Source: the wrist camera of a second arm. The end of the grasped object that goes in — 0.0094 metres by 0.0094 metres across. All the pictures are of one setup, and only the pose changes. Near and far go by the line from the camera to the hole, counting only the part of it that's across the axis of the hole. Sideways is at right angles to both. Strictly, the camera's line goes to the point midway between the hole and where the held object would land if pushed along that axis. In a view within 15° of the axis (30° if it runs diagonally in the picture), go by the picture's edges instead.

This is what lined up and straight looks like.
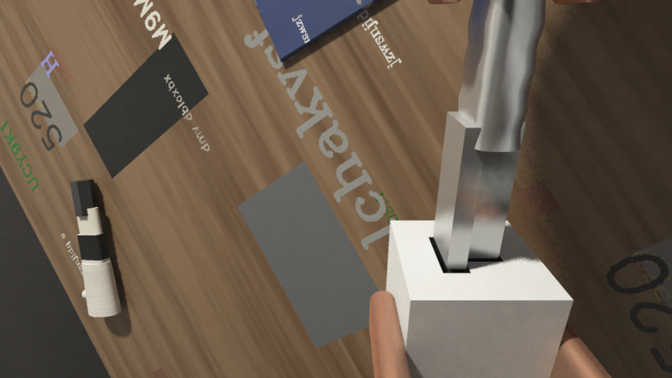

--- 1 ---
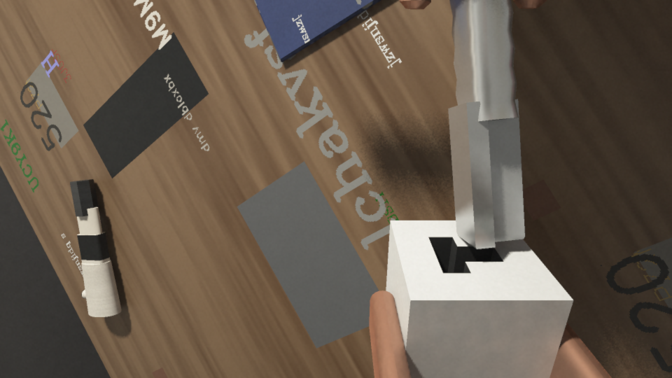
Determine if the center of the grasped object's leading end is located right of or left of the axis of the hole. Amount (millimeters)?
Right, 3.7 mm
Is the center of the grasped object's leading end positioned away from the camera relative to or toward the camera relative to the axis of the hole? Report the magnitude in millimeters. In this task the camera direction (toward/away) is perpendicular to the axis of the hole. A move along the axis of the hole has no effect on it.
Away, 3.2 mm
